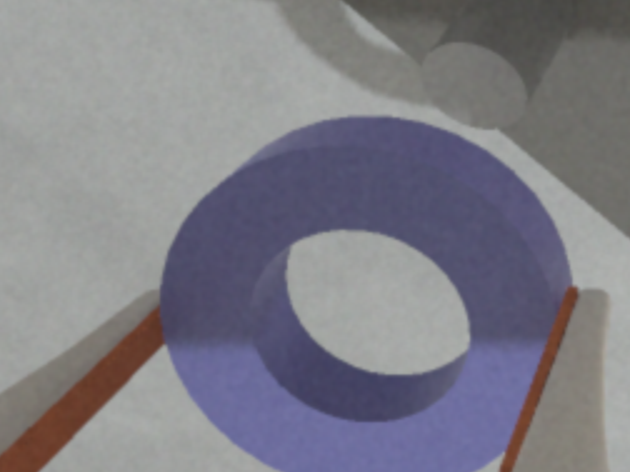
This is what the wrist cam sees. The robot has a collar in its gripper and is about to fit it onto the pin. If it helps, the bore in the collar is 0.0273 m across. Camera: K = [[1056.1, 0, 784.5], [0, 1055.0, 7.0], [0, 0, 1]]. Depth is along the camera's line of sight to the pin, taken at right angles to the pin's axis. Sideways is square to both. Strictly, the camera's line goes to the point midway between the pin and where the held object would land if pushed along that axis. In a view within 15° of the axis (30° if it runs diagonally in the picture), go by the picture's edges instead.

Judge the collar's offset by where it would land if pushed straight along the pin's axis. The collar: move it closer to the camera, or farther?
Closer

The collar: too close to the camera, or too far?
Too far

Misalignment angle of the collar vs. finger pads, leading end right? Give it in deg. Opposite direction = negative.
0

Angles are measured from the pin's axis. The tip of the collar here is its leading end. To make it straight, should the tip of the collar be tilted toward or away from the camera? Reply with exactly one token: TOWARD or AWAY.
TOWARD

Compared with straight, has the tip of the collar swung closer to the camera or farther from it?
farther

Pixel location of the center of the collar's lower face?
(389, 286)

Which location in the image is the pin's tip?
(473, 87)

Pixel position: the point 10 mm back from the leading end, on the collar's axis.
(360, 328)

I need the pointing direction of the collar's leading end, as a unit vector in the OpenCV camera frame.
[0.00, -0.27, 0.96]

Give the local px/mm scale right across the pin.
6.3

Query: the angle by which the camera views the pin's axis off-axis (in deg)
46°

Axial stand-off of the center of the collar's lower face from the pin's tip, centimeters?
3.83 cm

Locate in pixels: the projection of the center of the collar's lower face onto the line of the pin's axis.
(359, 265)

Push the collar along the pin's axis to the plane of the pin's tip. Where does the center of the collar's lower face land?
(496, 106)

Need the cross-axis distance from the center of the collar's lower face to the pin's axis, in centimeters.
0.49 cm
